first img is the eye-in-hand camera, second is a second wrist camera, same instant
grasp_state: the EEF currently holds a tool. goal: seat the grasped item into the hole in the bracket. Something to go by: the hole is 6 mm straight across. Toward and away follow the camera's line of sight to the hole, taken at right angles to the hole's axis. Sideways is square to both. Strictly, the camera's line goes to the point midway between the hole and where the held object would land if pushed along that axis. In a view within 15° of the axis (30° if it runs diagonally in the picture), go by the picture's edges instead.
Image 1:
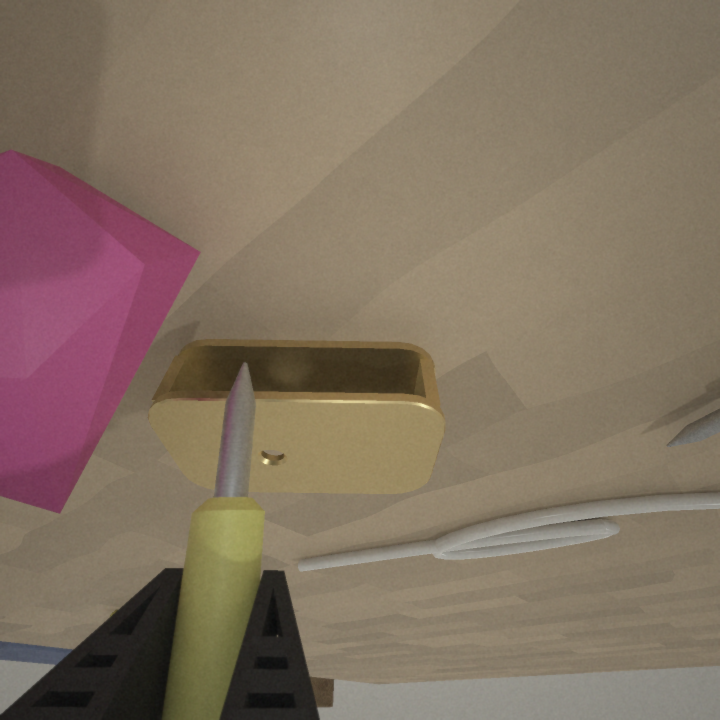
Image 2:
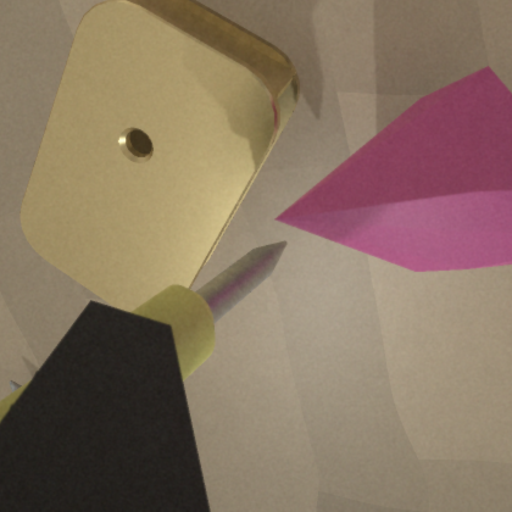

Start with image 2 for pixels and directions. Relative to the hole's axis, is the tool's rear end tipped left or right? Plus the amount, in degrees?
Left, 19.1°
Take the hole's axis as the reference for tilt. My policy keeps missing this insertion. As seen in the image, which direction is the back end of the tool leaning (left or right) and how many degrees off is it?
Left, 19.1 degrees
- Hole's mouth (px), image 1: (272, 457)
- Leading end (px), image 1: (245, 363)
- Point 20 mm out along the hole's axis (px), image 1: (255, 540)
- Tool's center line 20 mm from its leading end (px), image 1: (233, 473)
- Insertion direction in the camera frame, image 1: [0.01, -0.70, 0.71]
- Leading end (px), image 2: (285, 242)
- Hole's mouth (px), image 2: (136, 145)
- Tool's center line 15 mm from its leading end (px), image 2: (235, 283)
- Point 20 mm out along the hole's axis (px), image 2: (65, 198)
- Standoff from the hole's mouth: 0.3 mm
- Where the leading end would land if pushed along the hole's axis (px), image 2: (285, 241)
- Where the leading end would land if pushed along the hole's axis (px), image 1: (245, 362)
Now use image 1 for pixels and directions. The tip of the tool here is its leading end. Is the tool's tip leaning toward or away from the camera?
It's leaning toward the camera.
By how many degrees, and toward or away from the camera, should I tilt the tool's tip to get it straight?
18.0 degrees, away from the camera.
